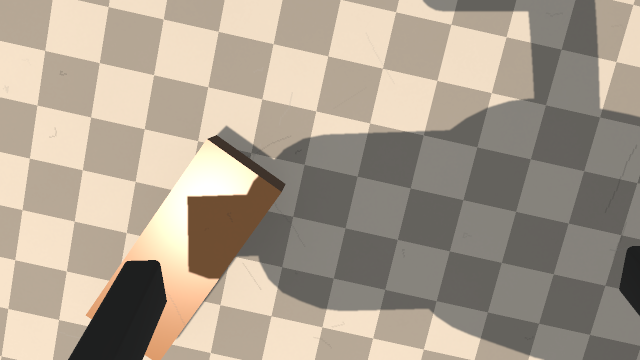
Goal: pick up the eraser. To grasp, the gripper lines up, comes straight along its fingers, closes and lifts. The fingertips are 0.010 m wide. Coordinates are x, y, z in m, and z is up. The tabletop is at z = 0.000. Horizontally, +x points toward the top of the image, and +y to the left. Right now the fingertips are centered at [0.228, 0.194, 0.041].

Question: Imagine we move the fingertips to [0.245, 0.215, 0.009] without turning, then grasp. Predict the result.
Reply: It slips out as the fingers close.

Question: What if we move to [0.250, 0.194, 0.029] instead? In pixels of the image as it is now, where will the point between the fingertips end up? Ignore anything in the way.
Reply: [386, 156]

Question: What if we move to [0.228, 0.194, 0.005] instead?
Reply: [376, 229]
